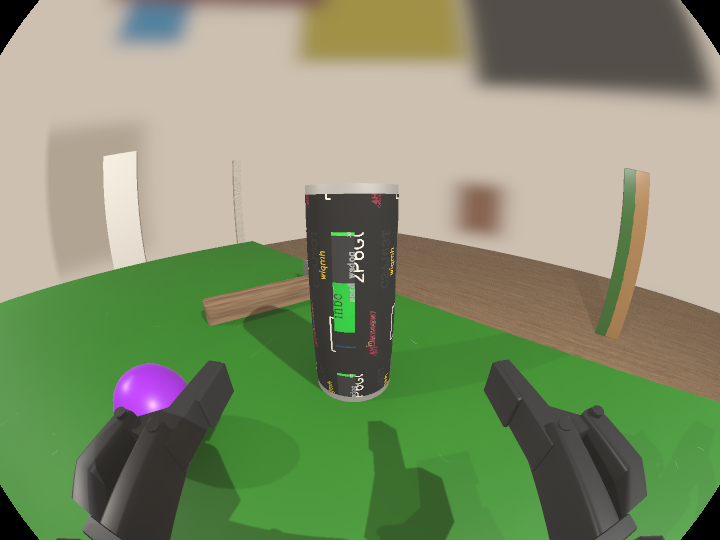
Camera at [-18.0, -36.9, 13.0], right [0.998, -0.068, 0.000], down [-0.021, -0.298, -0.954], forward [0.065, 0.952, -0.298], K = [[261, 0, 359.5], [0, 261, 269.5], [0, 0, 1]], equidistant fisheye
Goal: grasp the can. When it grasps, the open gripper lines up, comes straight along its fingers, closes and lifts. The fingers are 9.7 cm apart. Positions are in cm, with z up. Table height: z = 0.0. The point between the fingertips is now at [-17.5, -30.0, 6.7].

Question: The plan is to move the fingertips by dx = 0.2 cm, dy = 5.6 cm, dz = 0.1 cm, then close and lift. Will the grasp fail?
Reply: Yes.

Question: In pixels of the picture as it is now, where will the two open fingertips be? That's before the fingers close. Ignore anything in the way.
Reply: [267, 310] and [442, 310]

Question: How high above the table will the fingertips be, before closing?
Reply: 6.8 cm

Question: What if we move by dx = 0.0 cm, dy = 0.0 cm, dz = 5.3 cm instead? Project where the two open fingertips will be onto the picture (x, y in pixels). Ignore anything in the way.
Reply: [198, 236] and [518, 235]

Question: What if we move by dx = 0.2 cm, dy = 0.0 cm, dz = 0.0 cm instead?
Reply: [234, 377] and [491, 375]

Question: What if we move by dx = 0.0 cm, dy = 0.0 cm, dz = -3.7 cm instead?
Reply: [252, 435] and [465, 434]

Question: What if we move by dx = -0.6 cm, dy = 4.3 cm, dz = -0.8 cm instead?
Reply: [250, 336] and [434, 337]
